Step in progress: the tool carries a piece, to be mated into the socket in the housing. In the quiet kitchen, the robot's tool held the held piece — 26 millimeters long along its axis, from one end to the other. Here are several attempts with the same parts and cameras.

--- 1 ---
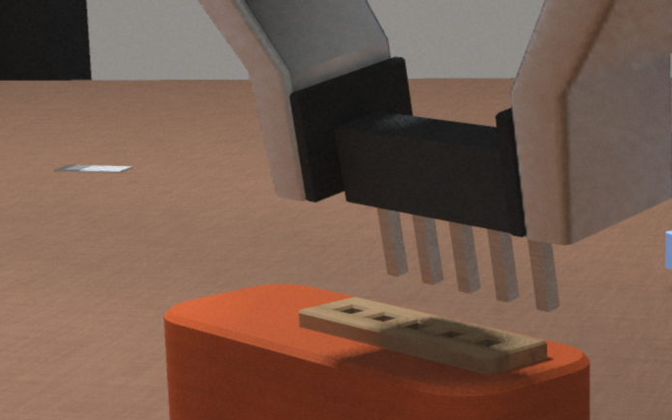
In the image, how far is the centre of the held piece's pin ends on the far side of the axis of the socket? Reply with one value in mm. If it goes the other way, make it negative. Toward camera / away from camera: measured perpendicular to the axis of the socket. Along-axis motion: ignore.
-16.0

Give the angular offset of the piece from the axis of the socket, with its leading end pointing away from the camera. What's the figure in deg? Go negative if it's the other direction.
8

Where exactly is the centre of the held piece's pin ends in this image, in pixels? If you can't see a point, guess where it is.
(469, 289)

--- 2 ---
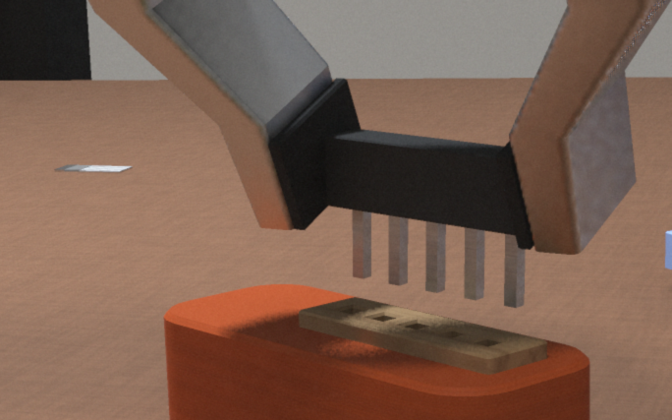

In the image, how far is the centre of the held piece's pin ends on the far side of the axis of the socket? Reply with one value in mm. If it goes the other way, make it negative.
14.7

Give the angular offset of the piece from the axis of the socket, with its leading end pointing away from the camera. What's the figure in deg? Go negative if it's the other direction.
1

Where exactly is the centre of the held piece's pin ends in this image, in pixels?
(435, 290)

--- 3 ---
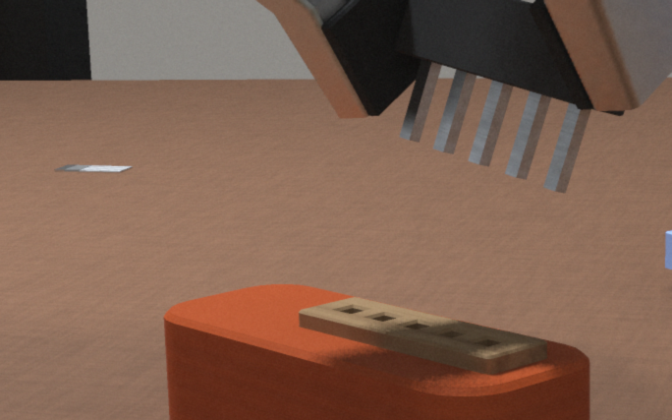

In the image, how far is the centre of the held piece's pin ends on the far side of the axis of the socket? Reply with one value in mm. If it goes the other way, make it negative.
-9.1

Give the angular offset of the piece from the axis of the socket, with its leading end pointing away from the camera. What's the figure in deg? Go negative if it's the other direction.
-5

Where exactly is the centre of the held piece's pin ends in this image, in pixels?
(478, 163)

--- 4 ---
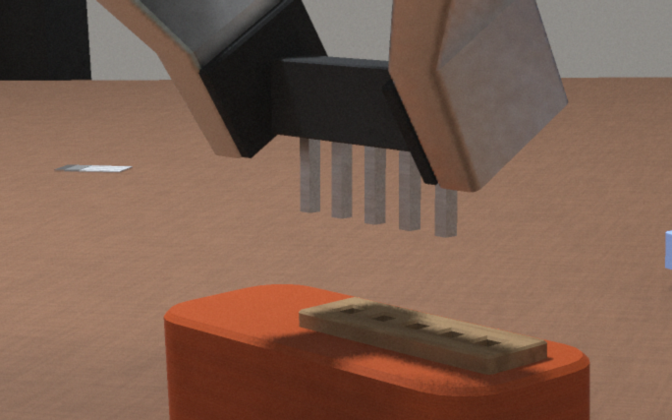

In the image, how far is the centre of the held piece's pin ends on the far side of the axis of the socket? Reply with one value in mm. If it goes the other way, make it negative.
-3.6

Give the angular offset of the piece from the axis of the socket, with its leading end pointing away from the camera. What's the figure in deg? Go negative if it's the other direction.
-1

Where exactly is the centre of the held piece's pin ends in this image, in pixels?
(375, 223)

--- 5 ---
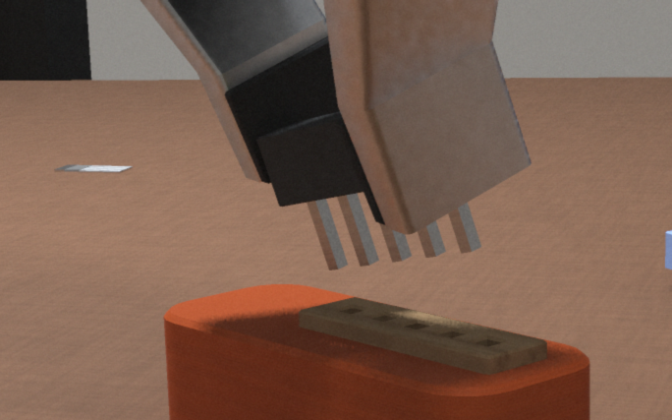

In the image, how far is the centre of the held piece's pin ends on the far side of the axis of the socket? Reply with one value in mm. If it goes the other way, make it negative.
2.2

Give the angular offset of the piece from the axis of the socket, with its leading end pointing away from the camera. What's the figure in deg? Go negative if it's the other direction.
-2

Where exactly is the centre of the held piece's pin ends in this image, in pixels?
(402, 259)

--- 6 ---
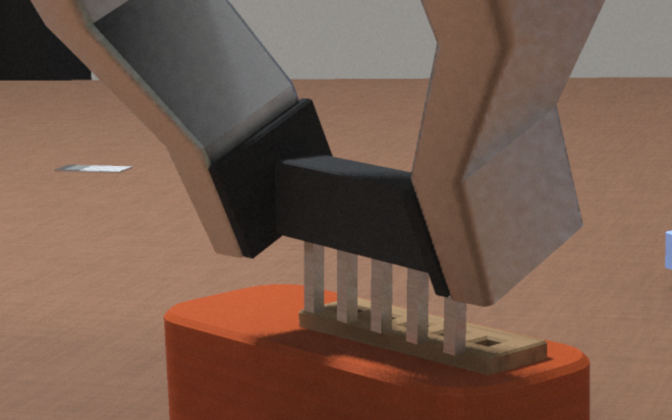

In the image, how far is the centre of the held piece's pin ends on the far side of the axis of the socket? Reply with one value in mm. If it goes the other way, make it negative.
-7.6

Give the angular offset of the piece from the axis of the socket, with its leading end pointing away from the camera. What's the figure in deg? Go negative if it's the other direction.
2

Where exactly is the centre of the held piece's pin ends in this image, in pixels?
(381, 330)

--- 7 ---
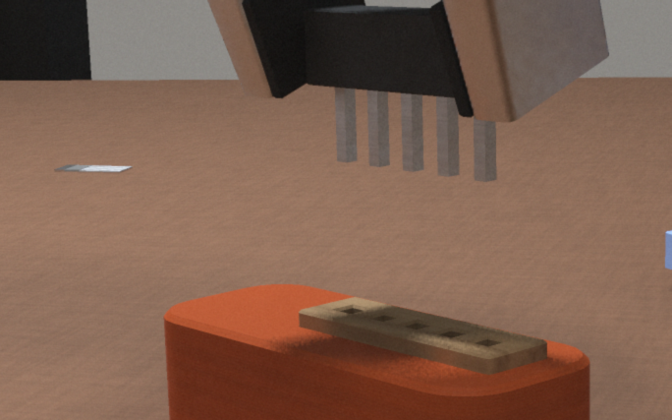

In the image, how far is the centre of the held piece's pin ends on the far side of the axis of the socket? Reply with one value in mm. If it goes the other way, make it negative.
0.0

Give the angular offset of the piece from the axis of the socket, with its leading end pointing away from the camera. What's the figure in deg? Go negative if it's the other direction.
0

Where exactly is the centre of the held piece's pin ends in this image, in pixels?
(413, 170)
